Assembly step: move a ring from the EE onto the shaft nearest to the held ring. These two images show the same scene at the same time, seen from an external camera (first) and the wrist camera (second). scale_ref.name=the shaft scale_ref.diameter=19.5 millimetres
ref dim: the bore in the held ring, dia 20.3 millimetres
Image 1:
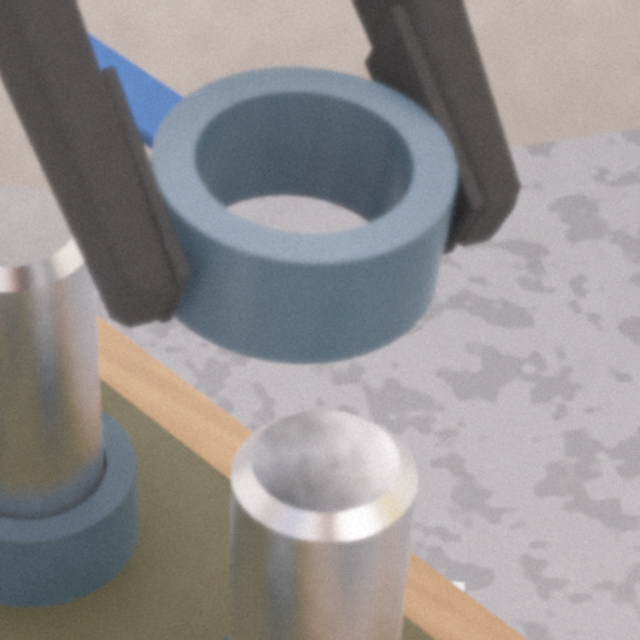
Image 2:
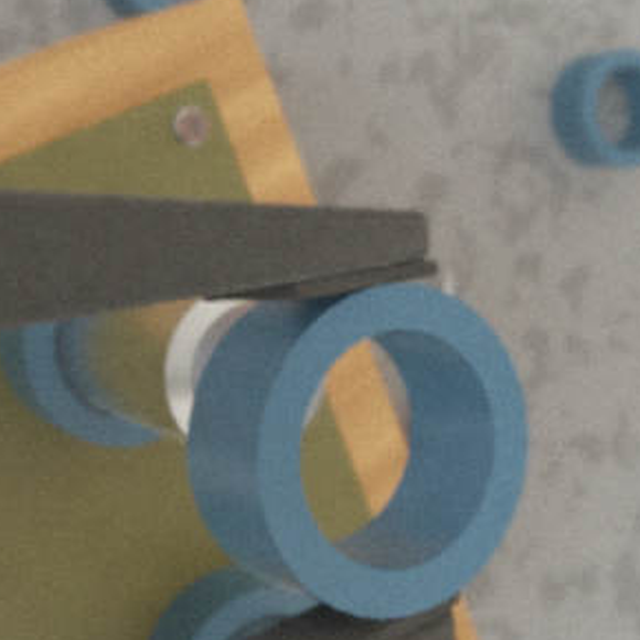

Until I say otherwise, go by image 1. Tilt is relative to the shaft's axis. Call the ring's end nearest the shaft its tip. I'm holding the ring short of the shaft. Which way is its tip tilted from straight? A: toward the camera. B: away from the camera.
B
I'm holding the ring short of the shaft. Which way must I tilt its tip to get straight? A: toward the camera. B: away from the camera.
A
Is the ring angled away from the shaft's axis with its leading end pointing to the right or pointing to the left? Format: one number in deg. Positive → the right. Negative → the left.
-3
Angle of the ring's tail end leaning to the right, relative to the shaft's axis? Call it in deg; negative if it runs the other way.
3
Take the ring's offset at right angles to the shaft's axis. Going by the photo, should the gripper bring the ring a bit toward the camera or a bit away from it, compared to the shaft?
A bit toward the camera, 2.9 mm.
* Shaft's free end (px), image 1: (325, 460)
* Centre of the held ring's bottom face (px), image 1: (291, 264)
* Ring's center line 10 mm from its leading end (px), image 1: (301, 183)
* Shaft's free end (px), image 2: (256, 372)
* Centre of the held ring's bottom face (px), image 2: (321, 433)
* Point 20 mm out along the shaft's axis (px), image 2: (346, 394)
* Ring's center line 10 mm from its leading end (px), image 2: (383, 445)
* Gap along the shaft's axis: 23.2 mm
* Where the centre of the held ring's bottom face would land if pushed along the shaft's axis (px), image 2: (219, 401)
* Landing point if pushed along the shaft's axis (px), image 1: (284, 439)
